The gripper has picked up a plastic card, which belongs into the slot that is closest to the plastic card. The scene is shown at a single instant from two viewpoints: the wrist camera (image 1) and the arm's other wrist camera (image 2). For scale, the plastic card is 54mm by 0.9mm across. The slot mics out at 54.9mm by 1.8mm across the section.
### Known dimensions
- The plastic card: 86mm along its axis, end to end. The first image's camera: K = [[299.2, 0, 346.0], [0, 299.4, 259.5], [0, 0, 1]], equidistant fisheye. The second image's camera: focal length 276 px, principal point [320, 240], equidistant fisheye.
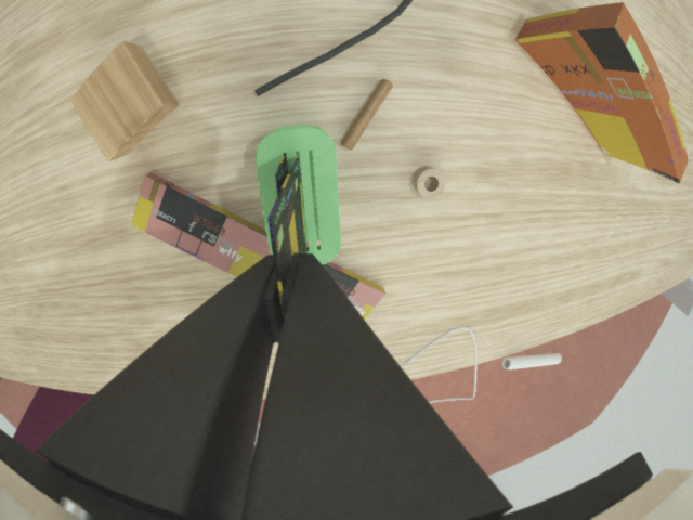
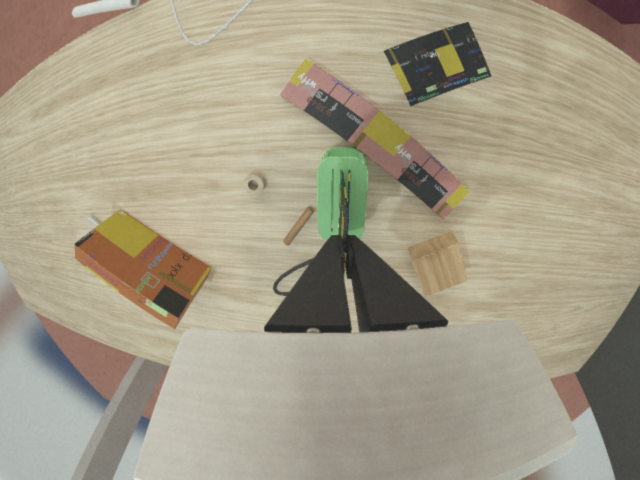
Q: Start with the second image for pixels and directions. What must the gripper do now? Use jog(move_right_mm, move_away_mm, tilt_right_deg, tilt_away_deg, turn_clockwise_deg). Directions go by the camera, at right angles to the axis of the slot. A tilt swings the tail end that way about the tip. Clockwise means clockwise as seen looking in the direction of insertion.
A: jog(-0.3, 1.6, -4, 0, -1)
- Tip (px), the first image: [302, 208]
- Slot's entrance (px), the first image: [302, 204]
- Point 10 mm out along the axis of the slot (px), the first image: [302, 210]
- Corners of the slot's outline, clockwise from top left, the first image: [295, 152], [299, 152], [309, 250], [306, 250]
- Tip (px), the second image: [340, 201]
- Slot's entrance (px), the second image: [340, 202]
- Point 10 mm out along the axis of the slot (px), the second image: [339, 206]
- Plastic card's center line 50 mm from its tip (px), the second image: [342, 231]
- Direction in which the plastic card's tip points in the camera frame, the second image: [0.04, -0.51, 0.86]
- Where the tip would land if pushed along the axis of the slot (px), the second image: [340, 200]
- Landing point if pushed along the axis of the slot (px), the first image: [302, 206]
